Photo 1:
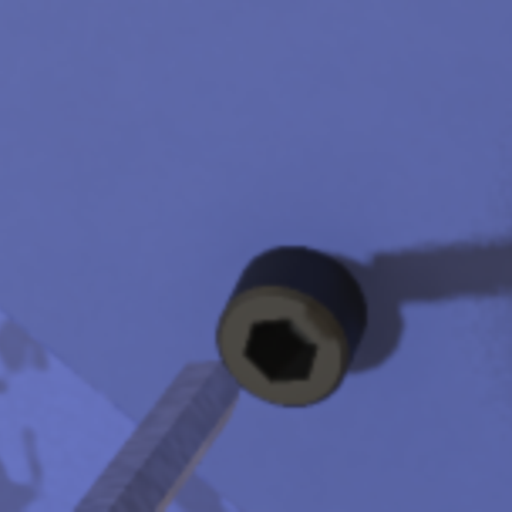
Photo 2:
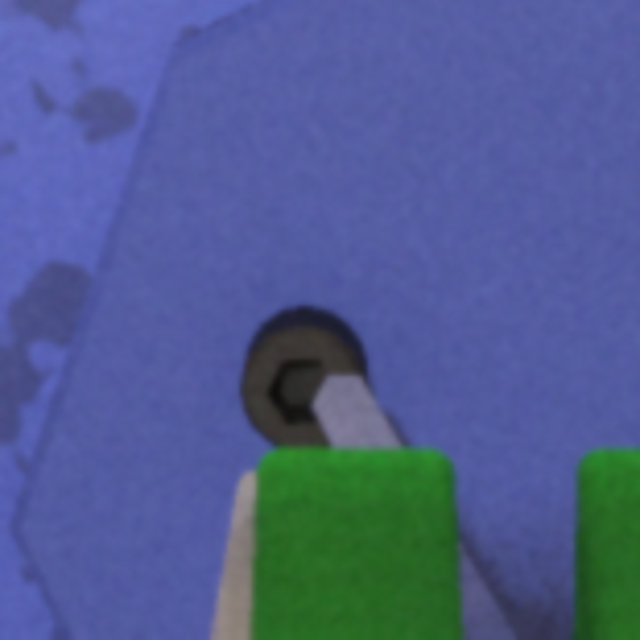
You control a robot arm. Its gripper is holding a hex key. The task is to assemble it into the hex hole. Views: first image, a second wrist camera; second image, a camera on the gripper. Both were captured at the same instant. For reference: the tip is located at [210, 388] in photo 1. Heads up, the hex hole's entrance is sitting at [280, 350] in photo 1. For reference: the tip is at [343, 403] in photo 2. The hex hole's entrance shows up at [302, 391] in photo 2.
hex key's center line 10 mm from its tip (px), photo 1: [159, 457]
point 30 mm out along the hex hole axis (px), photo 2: [280, 555]
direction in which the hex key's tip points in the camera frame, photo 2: [-0.09, 0.07, 0.99]
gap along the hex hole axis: 10.6 mm
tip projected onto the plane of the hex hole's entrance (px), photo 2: [347, 353]
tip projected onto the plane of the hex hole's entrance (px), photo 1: [256, 294]

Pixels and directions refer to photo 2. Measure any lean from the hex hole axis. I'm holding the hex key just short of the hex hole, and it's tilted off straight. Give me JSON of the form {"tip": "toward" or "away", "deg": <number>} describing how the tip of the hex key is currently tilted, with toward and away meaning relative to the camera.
{"tip": "away", "deg": 4.6}

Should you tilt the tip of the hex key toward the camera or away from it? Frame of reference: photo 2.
toward

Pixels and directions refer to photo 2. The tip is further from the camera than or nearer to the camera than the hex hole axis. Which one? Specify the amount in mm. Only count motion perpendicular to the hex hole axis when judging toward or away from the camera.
2.6 mm nearer

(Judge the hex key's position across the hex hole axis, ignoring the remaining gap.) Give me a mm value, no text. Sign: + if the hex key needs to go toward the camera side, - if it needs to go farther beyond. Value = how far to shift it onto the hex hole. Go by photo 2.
-2.6

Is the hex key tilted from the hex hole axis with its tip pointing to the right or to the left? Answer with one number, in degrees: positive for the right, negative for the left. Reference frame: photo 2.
-7.9

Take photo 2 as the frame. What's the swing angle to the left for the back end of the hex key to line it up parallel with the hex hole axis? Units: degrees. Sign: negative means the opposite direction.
7.9

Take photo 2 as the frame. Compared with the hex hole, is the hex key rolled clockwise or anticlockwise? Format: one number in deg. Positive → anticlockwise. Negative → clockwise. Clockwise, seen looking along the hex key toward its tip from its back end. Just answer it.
-3.4

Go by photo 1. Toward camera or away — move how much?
2.6 mm away from the camera.

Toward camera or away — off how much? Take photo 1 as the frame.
2.6 mm toward the camera.
